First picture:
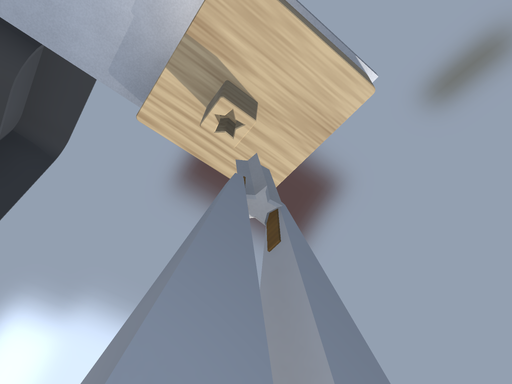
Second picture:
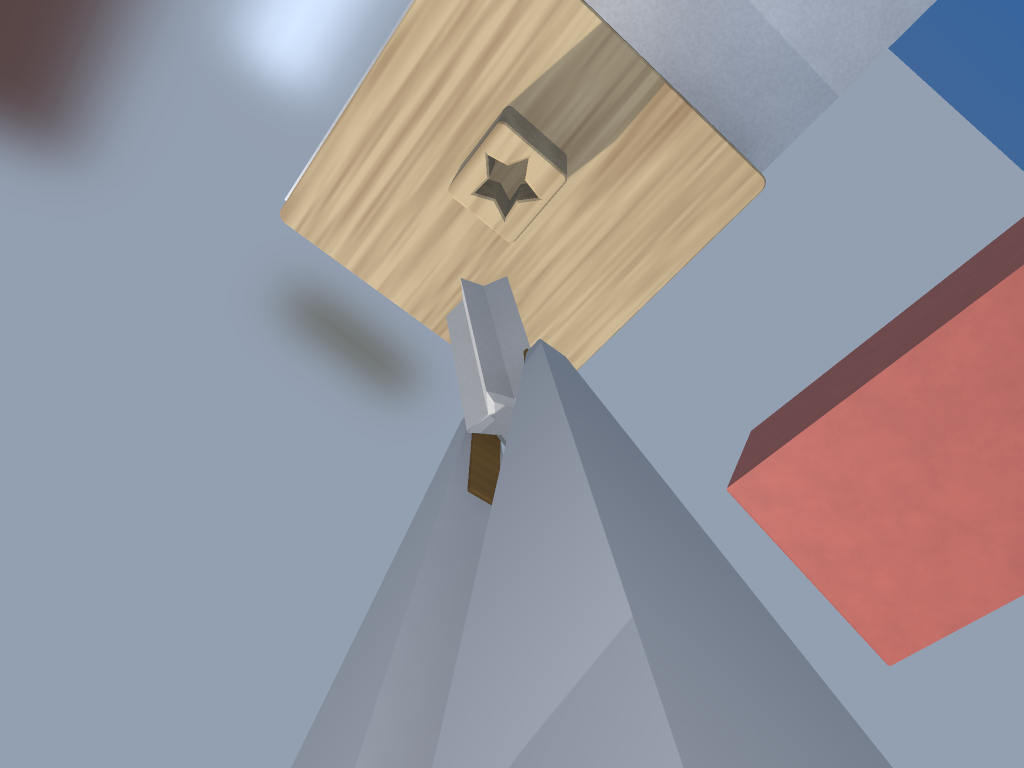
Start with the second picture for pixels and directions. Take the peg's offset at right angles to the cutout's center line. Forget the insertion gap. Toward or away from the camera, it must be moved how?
Toward the camera

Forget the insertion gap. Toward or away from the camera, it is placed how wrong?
Too far away from the camera

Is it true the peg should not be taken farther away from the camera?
Yes

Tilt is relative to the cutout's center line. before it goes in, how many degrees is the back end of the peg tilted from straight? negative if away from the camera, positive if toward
-5°

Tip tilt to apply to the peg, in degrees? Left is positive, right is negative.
-16°
